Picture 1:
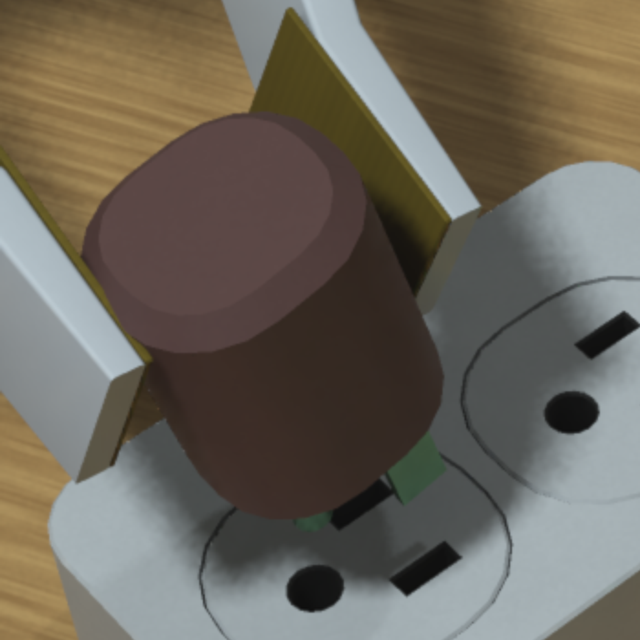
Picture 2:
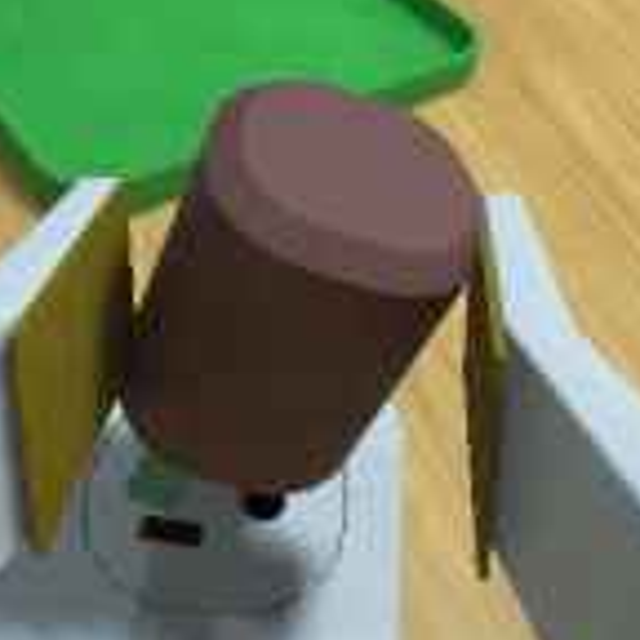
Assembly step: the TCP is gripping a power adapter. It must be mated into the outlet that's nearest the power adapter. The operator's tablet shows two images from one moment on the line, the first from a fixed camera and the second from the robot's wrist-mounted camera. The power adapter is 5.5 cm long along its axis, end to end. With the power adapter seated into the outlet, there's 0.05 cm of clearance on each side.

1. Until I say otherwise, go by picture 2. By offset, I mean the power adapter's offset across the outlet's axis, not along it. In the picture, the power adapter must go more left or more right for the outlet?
More right
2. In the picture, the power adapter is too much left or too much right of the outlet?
Too much left
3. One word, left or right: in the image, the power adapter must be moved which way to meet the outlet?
right
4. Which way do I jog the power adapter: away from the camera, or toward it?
away
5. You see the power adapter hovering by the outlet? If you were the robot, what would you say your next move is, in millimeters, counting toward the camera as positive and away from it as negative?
-3 mm
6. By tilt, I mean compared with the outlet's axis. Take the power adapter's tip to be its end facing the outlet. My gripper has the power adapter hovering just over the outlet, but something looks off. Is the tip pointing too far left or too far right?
Too far left.
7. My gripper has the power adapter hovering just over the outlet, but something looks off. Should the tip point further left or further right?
Further right.
